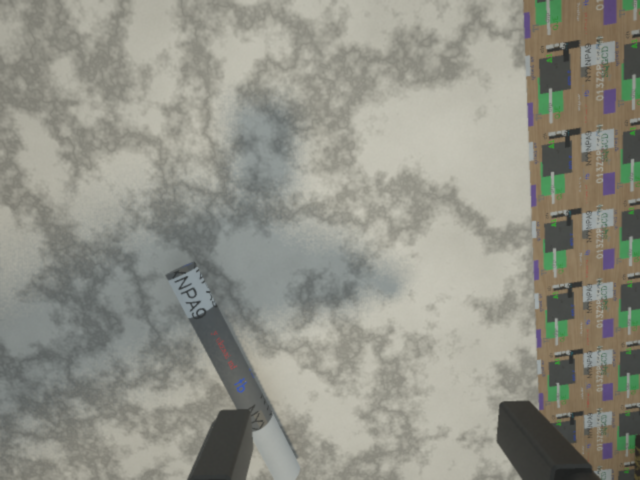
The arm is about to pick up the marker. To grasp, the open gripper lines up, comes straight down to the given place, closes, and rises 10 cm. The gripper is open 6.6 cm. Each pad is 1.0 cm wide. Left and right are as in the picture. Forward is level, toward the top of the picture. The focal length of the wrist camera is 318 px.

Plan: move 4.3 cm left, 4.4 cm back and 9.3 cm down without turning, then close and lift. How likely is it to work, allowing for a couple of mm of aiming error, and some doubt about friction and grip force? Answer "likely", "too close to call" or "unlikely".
likely

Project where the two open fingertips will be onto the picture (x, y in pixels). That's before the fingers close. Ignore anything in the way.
(214, 372) and (327, 368)
